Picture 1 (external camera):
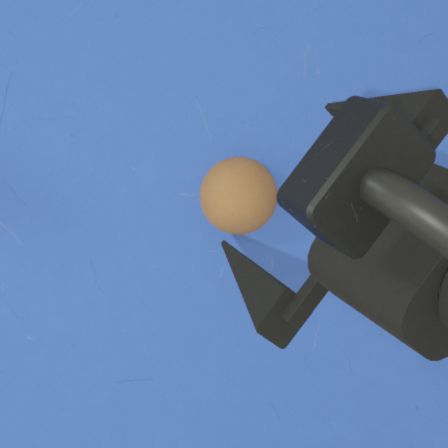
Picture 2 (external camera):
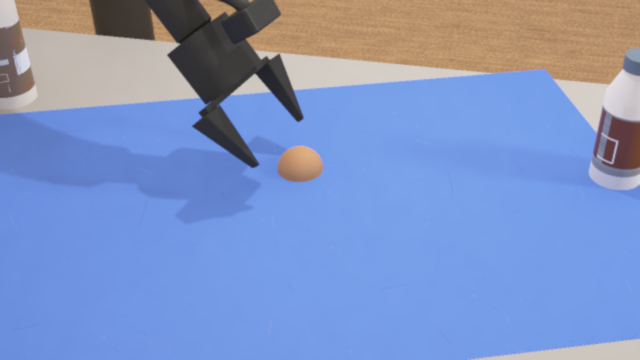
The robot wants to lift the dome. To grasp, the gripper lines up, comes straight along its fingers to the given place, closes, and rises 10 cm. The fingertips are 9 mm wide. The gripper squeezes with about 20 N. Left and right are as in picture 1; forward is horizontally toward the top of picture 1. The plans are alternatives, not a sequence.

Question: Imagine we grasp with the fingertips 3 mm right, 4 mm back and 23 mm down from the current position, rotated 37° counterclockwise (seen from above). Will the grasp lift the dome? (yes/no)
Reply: no

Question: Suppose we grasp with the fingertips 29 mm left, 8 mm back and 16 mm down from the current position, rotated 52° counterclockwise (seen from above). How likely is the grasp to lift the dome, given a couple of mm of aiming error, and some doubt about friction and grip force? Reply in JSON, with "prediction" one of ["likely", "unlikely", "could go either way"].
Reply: {"prediction": "unlikely"}

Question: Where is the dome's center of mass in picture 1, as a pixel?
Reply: (238, 194)

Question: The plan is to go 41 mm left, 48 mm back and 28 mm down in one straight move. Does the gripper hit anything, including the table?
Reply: Yes.
